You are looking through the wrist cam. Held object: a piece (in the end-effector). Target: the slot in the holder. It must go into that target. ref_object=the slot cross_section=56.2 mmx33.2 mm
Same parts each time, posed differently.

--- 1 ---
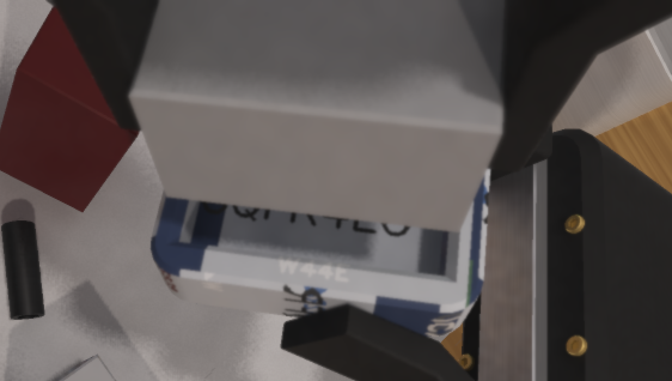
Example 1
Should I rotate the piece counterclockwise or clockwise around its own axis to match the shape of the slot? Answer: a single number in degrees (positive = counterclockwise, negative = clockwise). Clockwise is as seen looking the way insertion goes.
0

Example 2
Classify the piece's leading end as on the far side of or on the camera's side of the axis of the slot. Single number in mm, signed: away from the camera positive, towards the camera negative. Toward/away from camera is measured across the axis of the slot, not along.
0.0

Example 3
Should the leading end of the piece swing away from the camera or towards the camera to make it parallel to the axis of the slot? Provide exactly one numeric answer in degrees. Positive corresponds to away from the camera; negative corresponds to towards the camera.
0

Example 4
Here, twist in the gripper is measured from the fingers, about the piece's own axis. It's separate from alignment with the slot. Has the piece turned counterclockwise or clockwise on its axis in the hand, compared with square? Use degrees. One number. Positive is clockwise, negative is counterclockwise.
0
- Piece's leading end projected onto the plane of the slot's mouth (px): (320, 185)

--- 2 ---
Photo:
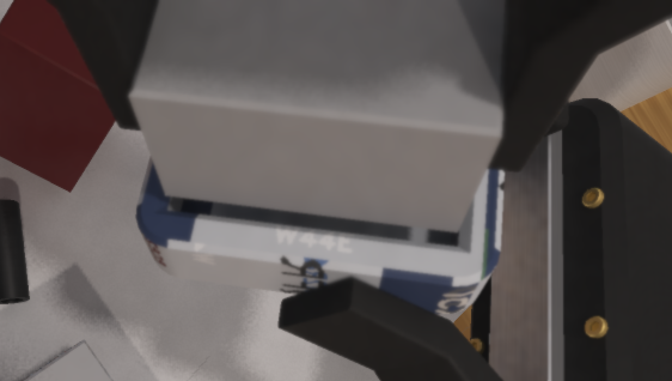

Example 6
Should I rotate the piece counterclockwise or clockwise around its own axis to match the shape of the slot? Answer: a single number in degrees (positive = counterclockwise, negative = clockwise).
0

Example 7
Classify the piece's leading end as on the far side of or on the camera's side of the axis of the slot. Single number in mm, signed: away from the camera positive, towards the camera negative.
0.0

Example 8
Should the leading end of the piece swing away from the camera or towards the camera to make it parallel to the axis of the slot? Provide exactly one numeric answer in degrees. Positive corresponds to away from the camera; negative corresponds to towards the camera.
0

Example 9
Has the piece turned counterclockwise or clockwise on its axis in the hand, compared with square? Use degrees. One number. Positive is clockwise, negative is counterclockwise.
0
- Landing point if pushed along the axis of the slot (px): (319, 148)

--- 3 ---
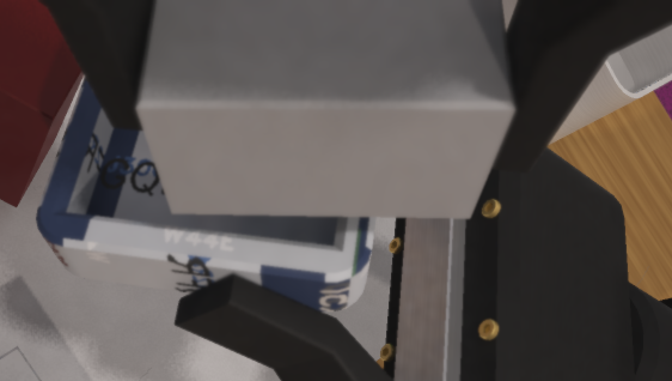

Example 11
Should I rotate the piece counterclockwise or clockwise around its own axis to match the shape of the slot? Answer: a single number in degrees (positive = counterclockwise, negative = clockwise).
-7

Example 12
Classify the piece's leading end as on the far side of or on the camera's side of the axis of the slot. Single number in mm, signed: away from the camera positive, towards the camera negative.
-6.7

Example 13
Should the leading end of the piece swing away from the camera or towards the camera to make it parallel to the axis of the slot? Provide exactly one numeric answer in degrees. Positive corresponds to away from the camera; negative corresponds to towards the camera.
0

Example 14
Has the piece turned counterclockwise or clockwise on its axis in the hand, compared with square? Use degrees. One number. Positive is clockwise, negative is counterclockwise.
-7
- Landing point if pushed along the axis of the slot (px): (319, 172)

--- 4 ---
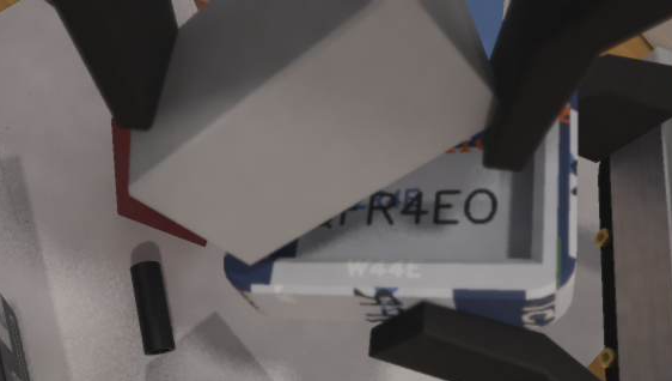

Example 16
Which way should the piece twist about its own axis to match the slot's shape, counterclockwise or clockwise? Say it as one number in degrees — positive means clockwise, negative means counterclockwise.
+18

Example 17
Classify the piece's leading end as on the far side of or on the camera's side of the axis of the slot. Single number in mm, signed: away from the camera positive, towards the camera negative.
+2.1

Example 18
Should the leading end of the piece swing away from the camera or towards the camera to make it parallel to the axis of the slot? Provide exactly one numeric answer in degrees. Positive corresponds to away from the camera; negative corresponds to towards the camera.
+9

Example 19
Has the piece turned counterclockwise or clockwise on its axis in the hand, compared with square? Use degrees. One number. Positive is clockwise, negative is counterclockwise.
-19
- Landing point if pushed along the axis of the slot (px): (370, 178)

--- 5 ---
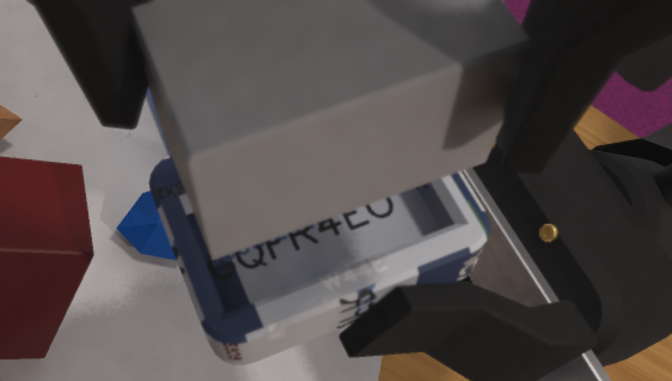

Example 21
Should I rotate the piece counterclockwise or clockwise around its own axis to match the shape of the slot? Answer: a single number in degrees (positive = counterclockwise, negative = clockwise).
+1

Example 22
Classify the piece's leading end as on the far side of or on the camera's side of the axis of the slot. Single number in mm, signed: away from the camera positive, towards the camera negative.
-3.0

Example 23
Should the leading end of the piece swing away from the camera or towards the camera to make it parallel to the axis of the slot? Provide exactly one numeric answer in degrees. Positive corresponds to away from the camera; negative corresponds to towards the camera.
0

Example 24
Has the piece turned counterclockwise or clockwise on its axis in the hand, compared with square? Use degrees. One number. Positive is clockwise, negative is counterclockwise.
-31
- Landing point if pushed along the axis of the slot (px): (318, 216)

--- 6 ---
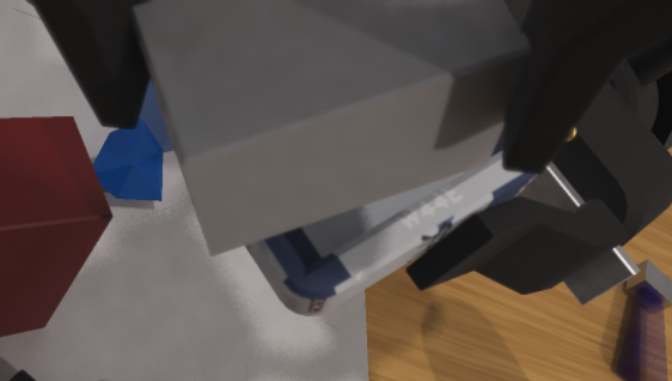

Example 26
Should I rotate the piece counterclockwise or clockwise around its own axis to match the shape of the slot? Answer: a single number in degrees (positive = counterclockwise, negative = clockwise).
+13

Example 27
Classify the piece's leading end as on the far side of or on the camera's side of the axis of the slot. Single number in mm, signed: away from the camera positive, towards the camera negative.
-12.4

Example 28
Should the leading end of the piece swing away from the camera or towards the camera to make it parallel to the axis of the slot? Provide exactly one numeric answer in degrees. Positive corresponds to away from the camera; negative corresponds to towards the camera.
+5

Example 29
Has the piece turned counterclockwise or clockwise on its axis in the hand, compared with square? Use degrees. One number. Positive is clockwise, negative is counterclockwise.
-29
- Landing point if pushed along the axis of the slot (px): (313, 176)

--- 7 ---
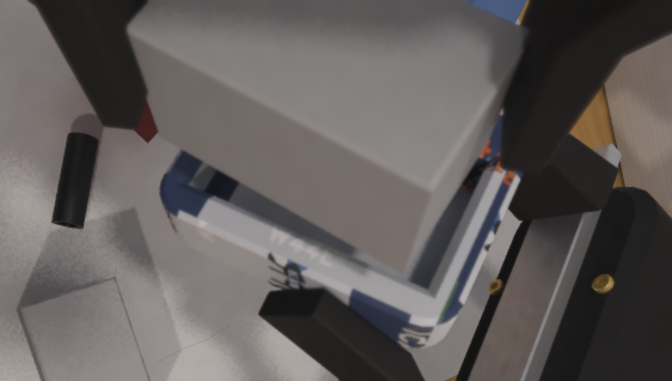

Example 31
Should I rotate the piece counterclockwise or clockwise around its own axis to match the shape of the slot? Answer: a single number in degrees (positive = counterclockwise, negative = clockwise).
+6

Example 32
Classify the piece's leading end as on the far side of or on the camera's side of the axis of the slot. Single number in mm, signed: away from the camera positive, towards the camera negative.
-2.9

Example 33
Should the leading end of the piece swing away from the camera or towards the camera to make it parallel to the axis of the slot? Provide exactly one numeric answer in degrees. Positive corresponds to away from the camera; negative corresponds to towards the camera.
-1

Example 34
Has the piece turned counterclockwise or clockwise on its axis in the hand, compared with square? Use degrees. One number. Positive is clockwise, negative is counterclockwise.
+24
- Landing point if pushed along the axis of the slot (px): (319, 179)

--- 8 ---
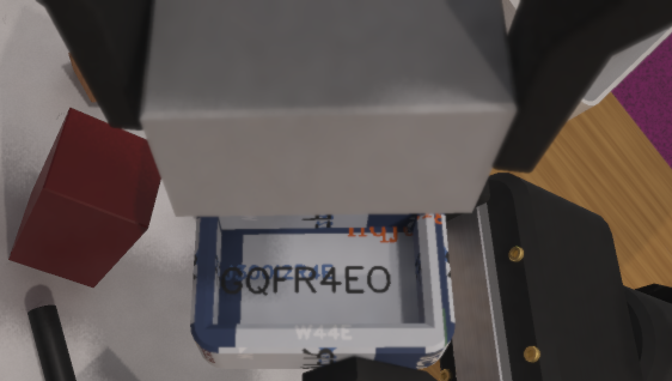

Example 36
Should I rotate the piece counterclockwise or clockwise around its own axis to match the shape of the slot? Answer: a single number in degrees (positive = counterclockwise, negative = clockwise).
0

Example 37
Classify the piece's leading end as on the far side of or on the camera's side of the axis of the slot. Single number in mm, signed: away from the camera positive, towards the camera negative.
-0.5

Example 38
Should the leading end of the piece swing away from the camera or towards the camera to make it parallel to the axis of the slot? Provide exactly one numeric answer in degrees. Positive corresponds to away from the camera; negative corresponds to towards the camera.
0

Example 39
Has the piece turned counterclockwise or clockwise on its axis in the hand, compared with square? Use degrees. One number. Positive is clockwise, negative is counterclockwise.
-9
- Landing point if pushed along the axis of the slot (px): (317, 265)
